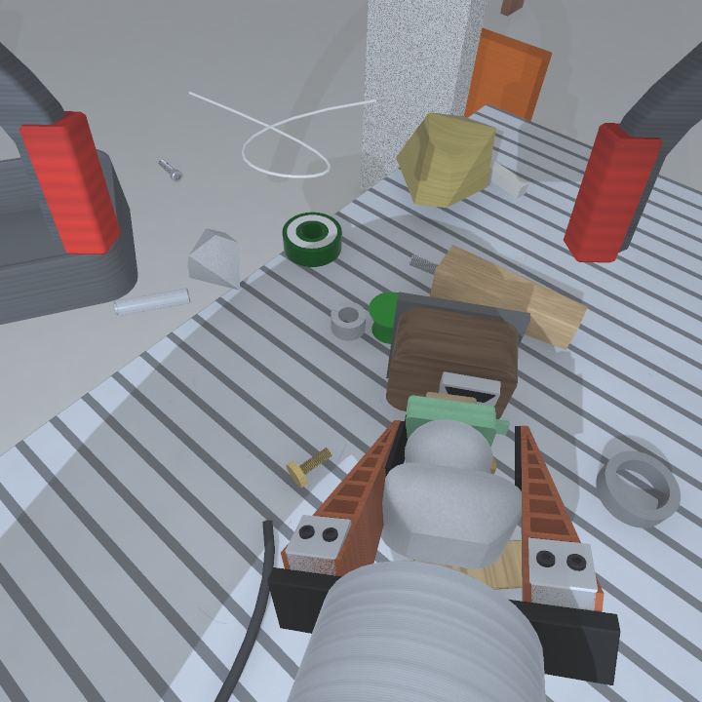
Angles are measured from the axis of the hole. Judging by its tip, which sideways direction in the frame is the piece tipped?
Left

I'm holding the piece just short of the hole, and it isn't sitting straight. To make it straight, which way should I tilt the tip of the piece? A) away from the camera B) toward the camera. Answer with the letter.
B

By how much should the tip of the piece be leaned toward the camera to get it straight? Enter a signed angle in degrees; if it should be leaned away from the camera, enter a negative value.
8.2°

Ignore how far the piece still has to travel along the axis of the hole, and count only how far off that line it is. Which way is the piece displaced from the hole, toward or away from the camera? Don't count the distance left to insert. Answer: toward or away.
away

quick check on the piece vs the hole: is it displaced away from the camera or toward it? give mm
away from the camera, 1.6 mm

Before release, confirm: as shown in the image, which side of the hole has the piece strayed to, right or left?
Left

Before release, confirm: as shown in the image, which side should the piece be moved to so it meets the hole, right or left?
Right
